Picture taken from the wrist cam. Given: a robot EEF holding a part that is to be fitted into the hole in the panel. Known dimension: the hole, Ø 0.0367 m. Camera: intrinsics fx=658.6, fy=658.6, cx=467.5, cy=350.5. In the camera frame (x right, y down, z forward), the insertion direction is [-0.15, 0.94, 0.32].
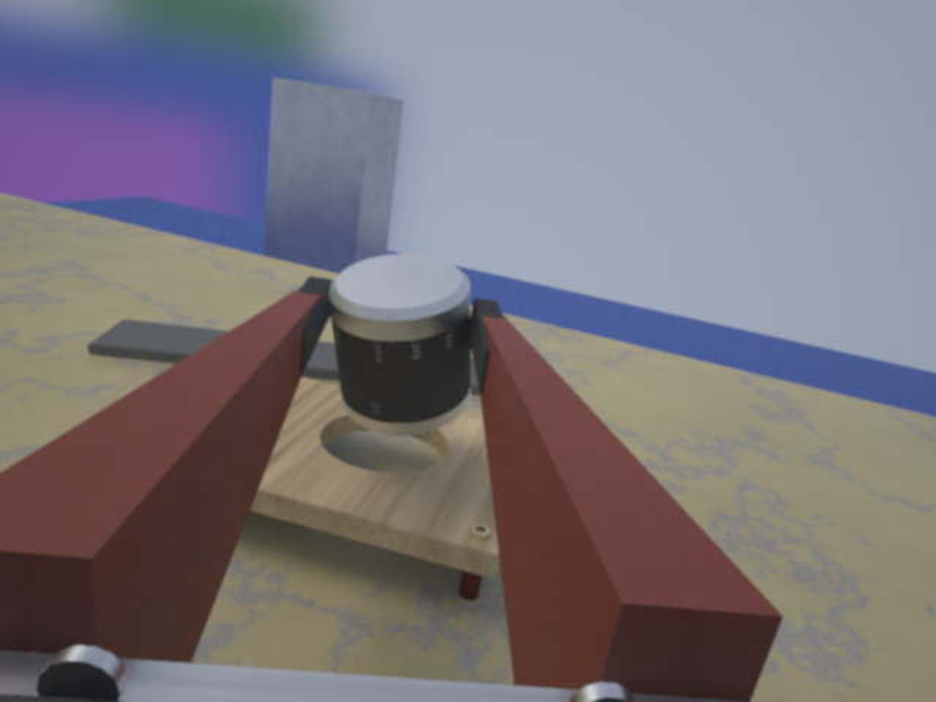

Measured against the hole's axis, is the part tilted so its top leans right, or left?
Left
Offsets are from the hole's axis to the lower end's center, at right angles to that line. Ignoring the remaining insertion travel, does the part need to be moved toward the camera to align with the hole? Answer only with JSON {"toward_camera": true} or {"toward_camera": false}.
{"toward_camera": false}
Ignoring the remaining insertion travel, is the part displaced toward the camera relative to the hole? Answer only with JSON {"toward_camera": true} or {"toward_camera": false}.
{"toward_camera": true}
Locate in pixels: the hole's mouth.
[385, 439]
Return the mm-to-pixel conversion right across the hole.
3.5
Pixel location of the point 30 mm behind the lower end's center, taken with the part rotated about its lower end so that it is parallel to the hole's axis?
[421, 293]
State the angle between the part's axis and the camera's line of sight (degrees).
54°
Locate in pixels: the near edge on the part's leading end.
[405, 435]
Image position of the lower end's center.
[407, 400]
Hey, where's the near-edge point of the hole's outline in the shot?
[380, 471]
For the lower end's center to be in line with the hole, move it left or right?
Left
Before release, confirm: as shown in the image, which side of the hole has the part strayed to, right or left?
Right
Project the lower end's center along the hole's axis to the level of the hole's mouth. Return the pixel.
[401, 448]
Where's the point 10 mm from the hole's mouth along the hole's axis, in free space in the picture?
[389, 407]
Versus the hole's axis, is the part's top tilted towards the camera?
Yes
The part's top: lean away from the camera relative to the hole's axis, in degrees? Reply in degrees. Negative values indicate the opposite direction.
-13
